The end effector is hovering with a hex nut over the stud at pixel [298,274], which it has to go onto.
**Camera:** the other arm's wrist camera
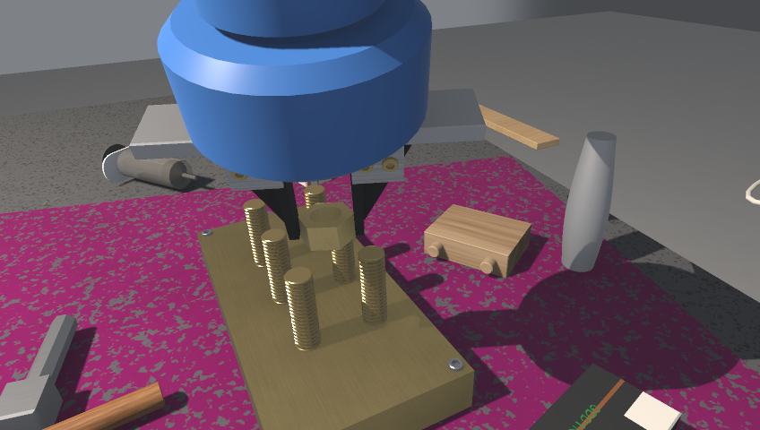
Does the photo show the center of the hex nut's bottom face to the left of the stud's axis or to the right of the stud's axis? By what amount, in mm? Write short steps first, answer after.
Lower end at (329, 237), stud at (298, 274)
Gap along the axis ≈ 17.7 mm
Pushed straight on, it lands at (333, 273)
Its miss has a component of 35.0 px to the right
Scale that way ≈ 2.47 px/mm
Offset = 35.0 / 2.47 = 14.2 mm
So: 14.2 mm right
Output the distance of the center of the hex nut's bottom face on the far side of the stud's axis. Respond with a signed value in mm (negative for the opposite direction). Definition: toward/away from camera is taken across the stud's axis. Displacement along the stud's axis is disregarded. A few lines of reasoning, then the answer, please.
Lower end at (329, 237), stud at (298, 274)
Gap along the axis ≈ 17.7 mm
Pushed straight on, it lands at (333, 273)
Its miss has a component of 4.1 px nearer to the camera
Scale that way ≈ 1.42 px/mm
Offset = 4.1 / 1.42 = 2.9 mm
So: -2.9
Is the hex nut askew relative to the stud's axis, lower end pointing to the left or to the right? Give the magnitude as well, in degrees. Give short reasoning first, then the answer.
Lower end at (329, 237)
10 mm back along its center line: (325, 215)
If it were straight, that would be at (326, 214)
The difference has a component of 1.3 px to the left
At about 2.63 px/mm, that's 1.3 / 2.63 = 0.5 mm
Its top leans asin(0.5 / 10) = 3° that way, so its lower end points to the right
So: 3° right
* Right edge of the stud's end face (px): (312, 272)
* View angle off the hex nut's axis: 59°
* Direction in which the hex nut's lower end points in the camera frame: [0.09, 0.86, 0.49]
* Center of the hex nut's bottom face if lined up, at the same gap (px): (292, 237)
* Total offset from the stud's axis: 14.5 mm
